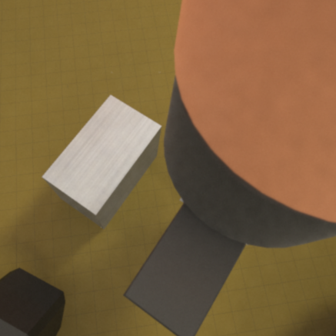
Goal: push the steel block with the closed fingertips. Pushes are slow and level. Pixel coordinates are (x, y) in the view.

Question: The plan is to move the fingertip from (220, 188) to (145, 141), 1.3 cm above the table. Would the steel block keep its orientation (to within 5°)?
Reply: No.
